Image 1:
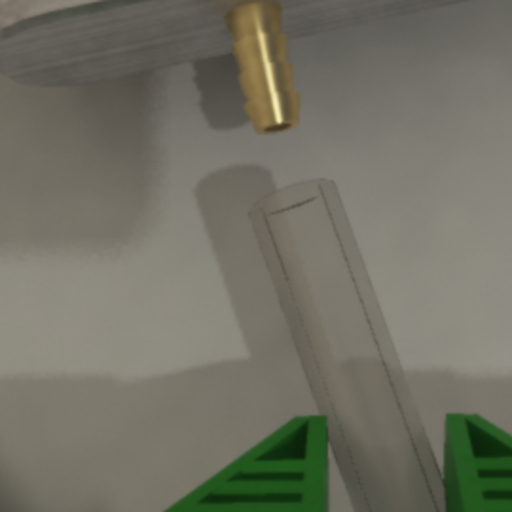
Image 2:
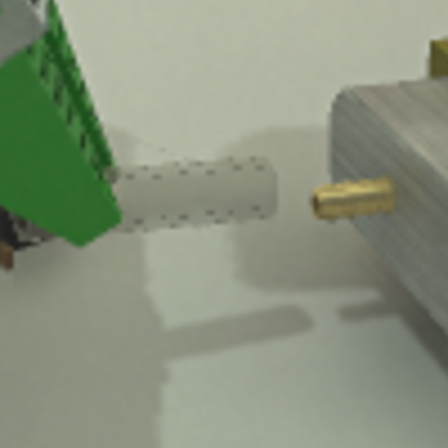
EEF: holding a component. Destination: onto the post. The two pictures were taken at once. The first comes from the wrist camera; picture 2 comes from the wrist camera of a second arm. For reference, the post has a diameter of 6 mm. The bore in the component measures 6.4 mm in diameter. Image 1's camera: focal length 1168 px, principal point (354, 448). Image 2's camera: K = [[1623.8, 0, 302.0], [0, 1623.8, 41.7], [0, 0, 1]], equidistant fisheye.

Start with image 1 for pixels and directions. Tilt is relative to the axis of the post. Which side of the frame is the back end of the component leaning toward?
Right
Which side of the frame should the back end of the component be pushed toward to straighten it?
Left
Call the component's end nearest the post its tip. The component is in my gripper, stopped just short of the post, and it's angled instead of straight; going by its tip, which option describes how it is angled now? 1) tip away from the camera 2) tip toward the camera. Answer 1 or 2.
1
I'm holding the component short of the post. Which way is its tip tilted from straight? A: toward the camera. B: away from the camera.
B
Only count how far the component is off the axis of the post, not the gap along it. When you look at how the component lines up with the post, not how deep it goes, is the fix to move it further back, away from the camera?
Yes
